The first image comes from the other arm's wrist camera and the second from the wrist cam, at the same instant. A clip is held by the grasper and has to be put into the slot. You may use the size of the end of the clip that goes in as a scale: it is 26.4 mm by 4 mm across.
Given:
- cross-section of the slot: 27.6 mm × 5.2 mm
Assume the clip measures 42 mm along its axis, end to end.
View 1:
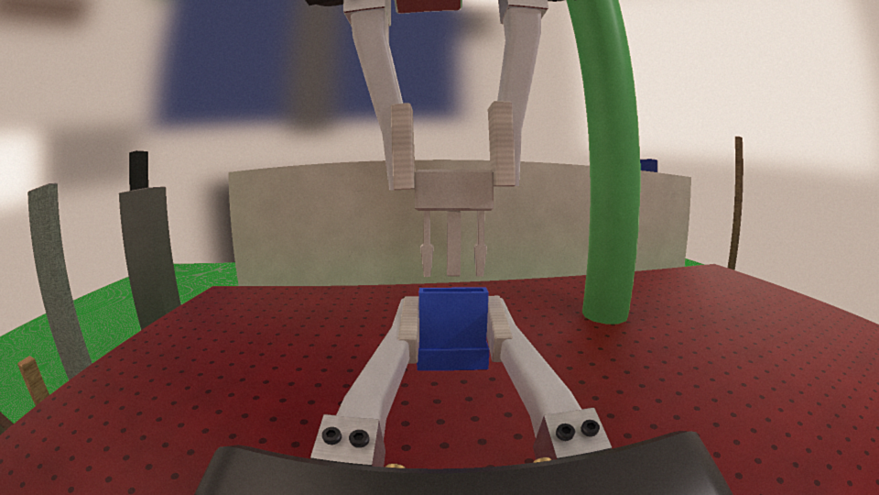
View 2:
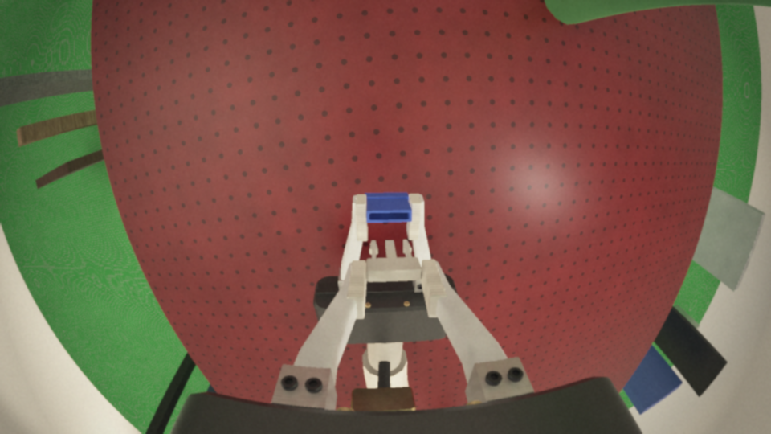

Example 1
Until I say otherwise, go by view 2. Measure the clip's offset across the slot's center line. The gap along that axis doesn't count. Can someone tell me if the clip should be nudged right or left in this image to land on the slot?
It should be nudged right.
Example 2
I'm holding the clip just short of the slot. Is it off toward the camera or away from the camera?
It's off away from the camera.
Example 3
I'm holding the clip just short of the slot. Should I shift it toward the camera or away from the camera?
I should shift it toward the camera.
